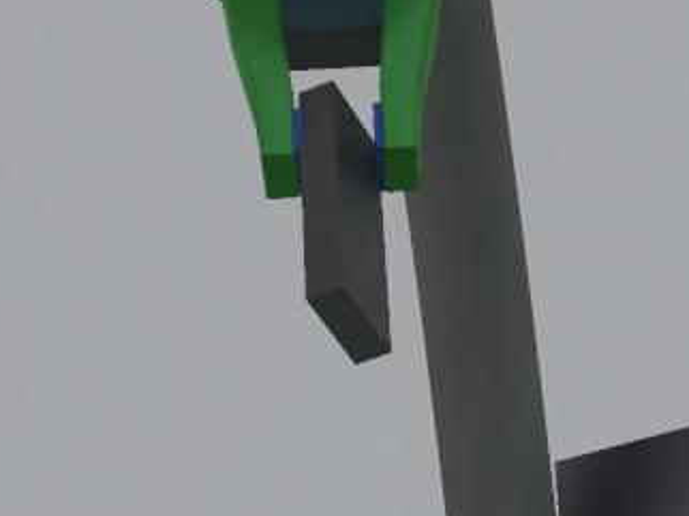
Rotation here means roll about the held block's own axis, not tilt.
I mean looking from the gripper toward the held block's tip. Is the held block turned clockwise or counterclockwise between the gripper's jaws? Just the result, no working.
Clockwise
